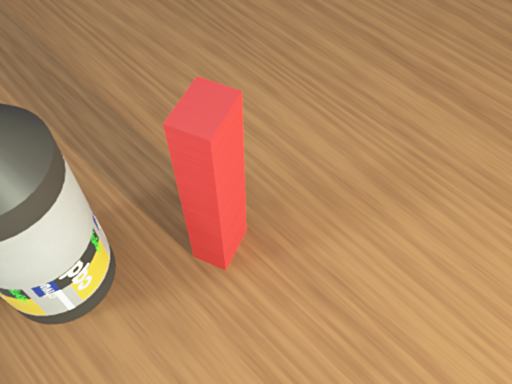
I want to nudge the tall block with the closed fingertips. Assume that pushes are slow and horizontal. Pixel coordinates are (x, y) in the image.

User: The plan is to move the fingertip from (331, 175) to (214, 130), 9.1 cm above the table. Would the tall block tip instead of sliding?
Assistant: Yes
